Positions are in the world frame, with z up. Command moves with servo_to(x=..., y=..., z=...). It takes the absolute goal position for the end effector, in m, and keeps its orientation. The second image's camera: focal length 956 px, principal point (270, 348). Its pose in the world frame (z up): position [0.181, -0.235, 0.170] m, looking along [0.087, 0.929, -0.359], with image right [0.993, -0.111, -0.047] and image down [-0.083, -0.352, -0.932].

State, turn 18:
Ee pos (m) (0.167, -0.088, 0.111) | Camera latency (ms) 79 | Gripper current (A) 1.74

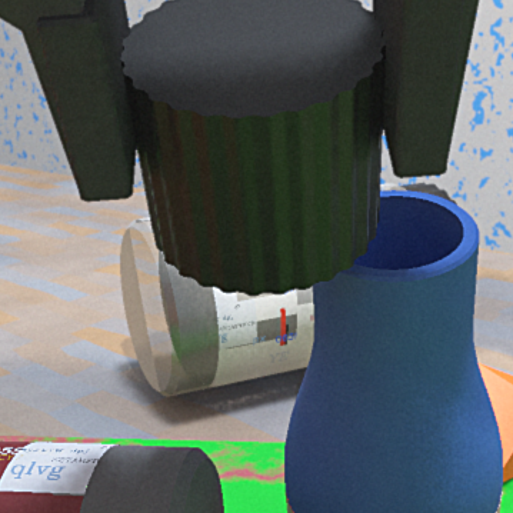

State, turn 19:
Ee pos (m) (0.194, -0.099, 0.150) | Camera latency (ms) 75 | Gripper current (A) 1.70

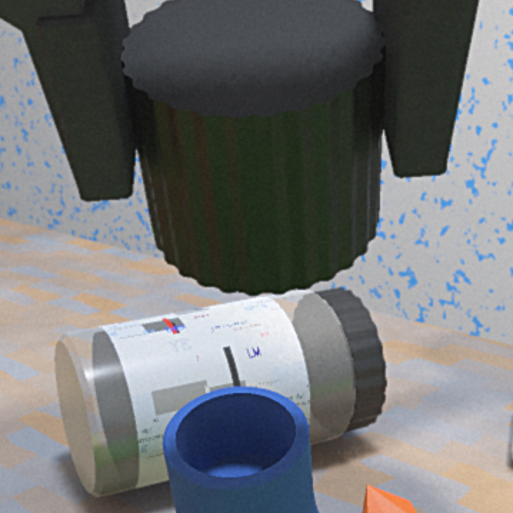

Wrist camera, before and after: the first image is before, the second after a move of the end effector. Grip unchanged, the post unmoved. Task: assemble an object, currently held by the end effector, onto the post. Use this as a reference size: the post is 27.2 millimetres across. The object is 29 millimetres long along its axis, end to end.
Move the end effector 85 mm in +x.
servo_to(x=0.279, y=-0.099, z=0.150)
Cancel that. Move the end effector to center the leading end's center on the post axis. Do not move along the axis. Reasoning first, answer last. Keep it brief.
Now at (0.194, -0.099, 0.150)
Move by (-0.009, 0.001, 0.000)
x: 0.194 - 0.009 = 0.185
y: -0.099 + 0.001 = -0.098
z: 0.150 + 0.000 = 0.150
So: servo_to(x=0.185, y=-0.098, z=0.150)
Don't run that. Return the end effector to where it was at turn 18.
servo_to(x=0.167, y=-0.088, z=0.111)
